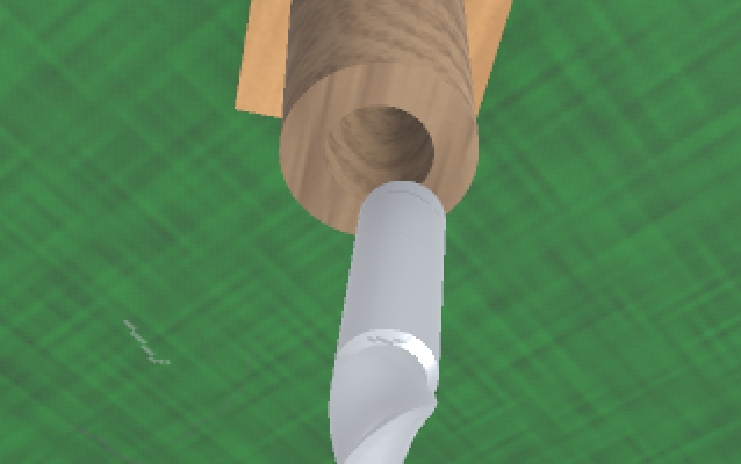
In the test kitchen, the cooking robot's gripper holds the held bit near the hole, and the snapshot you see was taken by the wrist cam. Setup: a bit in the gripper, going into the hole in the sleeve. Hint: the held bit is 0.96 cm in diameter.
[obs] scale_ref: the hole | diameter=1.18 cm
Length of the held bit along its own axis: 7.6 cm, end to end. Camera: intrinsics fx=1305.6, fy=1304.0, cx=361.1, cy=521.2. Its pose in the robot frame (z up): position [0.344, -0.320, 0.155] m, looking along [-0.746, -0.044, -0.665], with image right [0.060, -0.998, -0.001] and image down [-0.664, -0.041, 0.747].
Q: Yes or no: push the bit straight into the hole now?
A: No. Swing the bit's rear end 4 degrees to the right and 11 degrees away from the viewer, pivoting on its leading end. Shift the bit 0.24 cm to the left and 0.75 cm toward the viewer. Then push it straight in.
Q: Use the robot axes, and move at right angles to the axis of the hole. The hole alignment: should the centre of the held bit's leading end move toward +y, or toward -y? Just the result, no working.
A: +y
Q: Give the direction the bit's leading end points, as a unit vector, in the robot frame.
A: [-0.18, -0.08, -0.98]
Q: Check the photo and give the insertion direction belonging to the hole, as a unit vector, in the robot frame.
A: [0.00, 0.00, -1.00]
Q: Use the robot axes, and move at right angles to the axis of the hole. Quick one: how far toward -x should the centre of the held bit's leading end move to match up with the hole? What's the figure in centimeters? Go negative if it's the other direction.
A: -0.72
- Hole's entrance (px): [378, 155]
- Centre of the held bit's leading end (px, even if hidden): [402, 217]
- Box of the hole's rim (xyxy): [323, 105, 433, 201]
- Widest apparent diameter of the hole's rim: 110 px
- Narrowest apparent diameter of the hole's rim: 96 px
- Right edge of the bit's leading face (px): [437, 217]
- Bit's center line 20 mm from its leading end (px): [393, 304]
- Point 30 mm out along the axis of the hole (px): [381, 338]
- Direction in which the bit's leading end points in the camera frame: [0.07, -0.61, 0.79]
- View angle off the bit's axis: 25 degrees
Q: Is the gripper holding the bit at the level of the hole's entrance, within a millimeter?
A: Yes
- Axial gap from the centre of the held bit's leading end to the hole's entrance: 0.09 cm
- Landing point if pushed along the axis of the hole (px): [402, 213]
